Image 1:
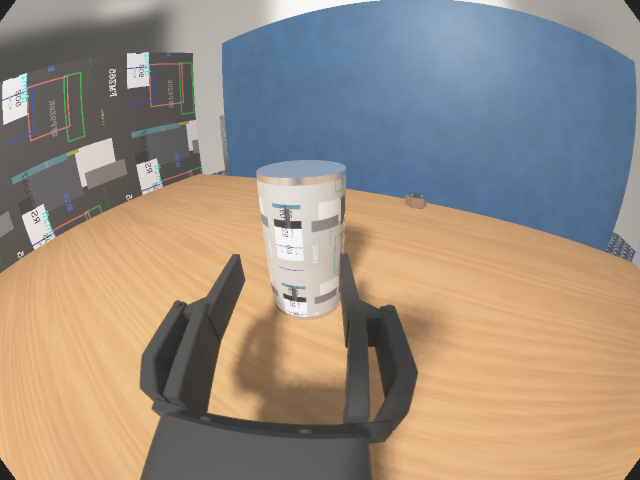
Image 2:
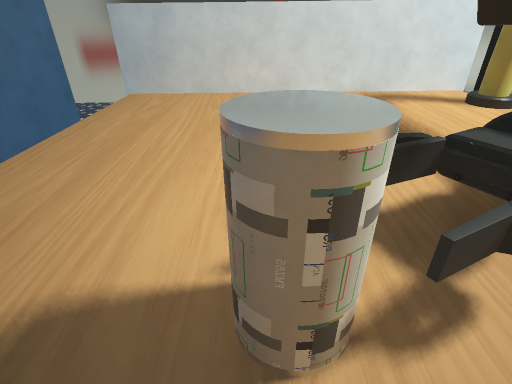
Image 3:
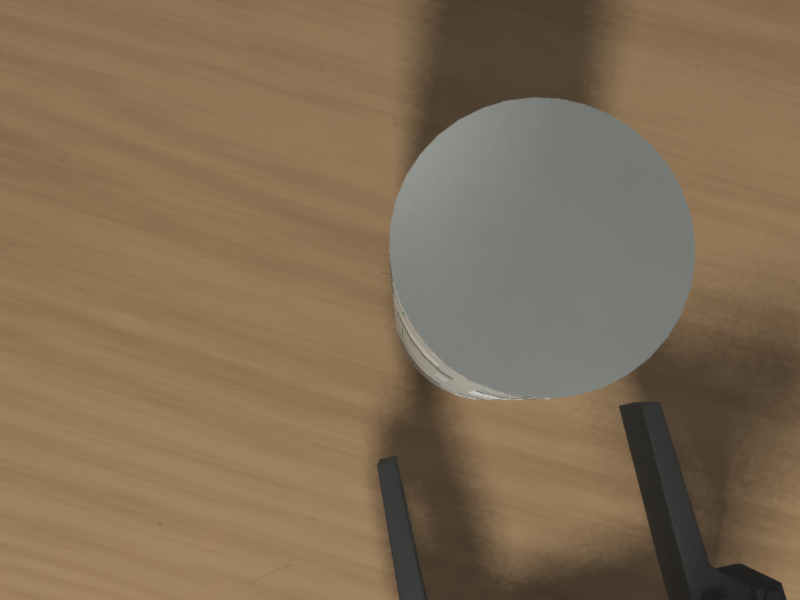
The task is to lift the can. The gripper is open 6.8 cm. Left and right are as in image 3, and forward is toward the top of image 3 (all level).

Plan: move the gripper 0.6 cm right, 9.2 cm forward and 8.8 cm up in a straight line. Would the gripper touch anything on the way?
Yes.
